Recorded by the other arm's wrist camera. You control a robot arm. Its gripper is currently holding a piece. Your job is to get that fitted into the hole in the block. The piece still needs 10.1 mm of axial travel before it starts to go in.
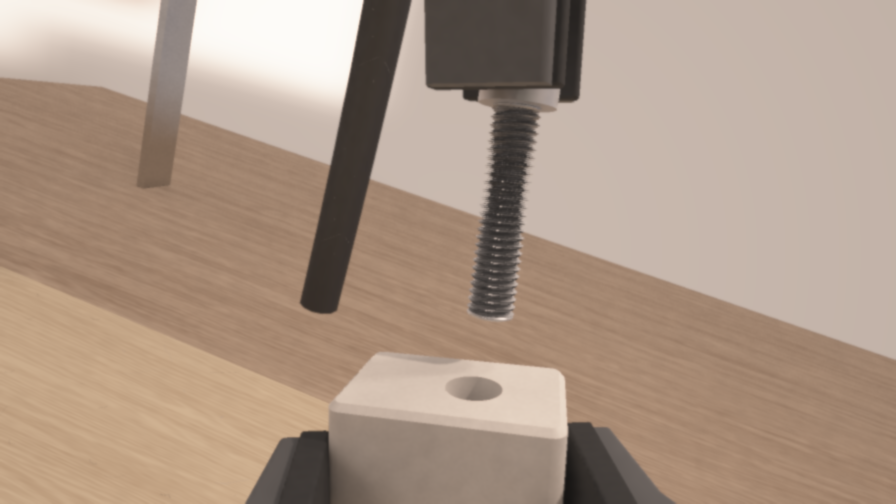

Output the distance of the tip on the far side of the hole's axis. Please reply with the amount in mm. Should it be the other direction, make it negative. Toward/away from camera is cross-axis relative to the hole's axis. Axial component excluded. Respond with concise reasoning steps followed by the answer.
Tip at [489, 315], hole at [473, 388]
Gap along the axis ≈ 10.1 mm
Pushed straight in, it lands at [487, 361]
Its miss has a component of 26.9 px away from the camera
Scale that way ≈ 2.0 px/mm
Offset = 26.9 / 2.0 = 13.4 mm
=> 13.4

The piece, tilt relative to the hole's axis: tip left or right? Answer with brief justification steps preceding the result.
Tip at [489, 315]
30 mm back along its center line: [508, 170]
If it were straight, that would be at [496, 169]
The difference has a component of 12.7 px right
At about 5.05 px/mm, that's 12.7 / 5.05 = 2.5 mm
Its back end leans asin(2.5 / 30) = 5° that way, so its tip points left
=> left

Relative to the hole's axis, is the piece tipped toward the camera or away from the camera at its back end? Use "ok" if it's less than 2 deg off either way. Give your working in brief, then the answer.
If it were straight, the piece would be seen about 73° from end-on
It's seen about 76° from end-on
Its back end leans 76 - 73 = 3° away from the camera, so its tip points toward the camera
=> away

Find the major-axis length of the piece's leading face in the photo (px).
46

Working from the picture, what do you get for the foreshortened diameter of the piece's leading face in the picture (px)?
11

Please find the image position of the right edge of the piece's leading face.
[512, 318]

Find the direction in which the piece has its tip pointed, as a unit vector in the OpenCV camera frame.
[-0.12, 0.98, 0.14]

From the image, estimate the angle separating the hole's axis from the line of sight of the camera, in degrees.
66
